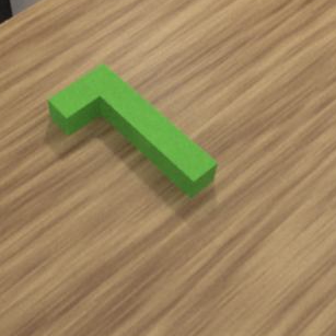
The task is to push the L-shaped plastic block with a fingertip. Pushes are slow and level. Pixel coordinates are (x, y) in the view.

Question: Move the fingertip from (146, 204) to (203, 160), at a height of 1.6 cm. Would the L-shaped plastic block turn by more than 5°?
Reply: Yes
